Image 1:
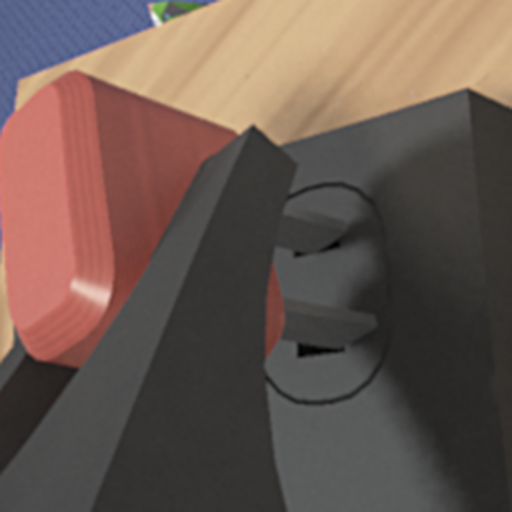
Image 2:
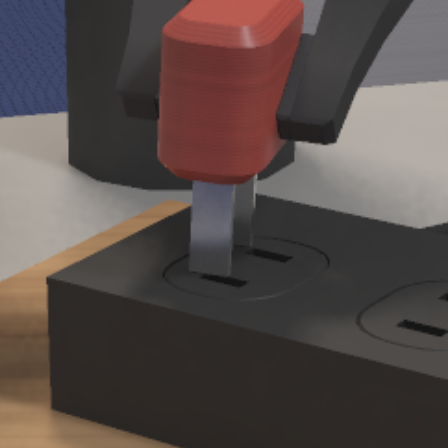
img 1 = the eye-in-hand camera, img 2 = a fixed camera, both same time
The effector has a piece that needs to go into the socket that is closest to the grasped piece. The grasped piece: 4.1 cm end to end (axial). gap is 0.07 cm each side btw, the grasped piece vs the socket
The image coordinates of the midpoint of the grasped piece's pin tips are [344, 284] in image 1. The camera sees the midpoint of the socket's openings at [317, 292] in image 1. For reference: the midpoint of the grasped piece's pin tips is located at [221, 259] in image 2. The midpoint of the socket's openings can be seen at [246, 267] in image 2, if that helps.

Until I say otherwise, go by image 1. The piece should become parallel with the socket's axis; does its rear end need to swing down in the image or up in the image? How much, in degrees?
1 deg up

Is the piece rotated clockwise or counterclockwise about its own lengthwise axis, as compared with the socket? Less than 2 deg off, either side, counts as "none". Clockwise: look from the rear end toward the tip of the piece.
Counterclockwise

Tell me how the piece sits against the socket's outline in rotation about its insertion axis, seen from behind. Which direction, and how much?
Counterclockwise, 18 degrees

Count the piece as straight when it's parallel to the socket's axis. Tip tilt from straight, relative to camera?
4° toward the camera.

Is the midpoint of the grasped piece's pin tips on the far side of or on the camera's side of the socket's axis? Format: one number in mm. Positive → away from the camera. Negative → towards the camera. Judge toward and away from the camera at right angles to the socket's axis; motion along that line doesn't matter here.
-4.4

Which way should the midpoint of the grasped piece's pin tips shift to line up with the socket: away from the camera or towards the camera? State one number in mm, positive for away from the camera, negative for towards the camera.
+4.4
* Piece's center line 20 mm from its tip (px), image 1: [208, 253]
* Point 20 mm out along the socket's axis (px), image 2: [247, 143]
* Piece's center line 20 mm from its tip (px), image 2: [227, 137]
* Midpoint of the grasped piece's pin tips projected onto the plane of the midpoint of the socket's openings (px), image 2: [221, 262]
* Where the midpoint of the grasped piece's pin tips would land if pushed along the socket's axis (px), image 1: [347, 285]
